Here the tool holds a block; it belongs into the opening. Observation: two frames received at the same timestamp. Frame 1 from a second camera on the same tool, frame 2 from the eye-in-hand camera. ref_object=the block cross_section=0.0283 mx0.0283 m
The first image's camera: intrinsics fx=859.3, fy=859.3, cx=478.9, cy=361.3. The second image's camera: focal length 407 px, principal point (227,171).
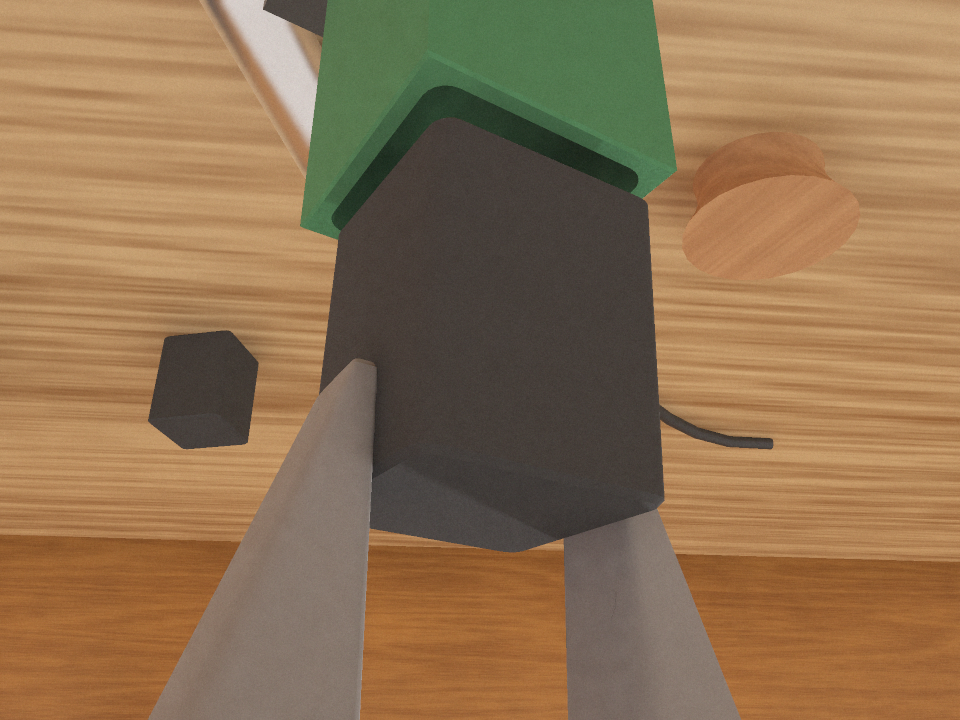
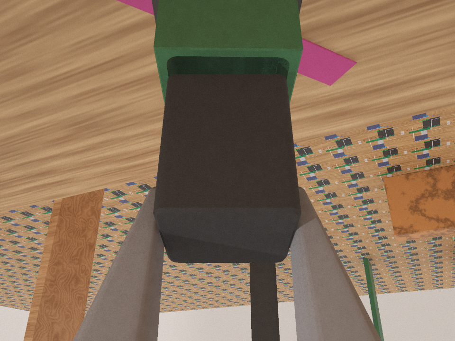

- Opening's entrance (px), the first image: (480,202)
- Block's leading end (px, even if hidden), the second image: (227,112)
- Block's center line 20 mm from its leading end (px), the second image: (227,177)
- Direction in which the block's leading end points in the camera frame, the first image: [0.04, -0.90, 0.42]
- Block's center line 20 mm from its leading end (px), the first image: (482,369)
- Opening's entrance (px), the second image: (227,96)
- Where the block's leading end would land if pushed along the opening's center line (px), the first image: (487,194)
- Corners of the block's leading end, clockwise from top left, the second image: (169,74), (284,74), (273,142), (180,142)
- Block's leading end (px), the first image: (487,218)
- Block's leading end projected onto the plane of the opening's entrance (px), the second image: (227,100)
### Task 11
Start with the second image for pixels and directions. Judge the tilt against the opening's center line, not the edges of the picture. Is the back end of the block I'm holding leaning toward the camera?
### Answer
Yes.
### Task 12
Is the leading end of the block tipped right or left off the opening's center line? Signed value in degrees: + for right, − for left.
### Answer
0
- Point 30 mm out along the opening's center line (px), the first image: (481,422)
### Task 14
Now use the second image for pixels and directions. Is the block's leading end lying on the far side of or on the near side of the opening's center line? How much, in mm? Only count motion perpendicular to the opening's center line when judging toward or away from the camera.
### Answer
Far side, 1.7 mm
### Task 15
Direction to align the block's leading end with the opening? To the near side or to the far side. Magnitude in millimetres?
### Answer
Near side, 1.7 mm
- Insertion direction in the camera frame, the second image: [0.00, -0.88, 0.47]
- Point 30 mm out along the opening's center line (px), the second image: (227,201)
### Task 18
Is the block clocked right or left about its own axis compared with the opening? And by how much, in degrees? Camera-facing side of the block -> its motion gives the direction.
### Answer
Left, 1°
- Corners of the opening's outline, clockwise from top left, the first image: (436,77), (649,177), (511,291), (323,225)
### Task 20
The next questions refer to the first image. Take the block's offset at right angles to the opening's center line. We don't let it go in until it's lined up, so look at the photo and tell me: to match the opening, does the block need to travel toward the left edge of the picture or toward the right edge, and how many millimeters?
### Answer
Toward the left edge, 0.9 mm
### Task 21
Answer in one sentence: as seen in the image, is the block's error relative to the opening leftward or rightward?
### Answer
Its error is rightward.
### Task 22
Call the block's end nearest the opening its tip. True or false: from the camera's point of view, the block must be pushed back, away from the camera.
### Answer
True
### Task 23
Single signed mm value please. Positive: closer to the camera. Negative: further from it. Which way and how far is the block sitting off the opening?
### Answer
1.4
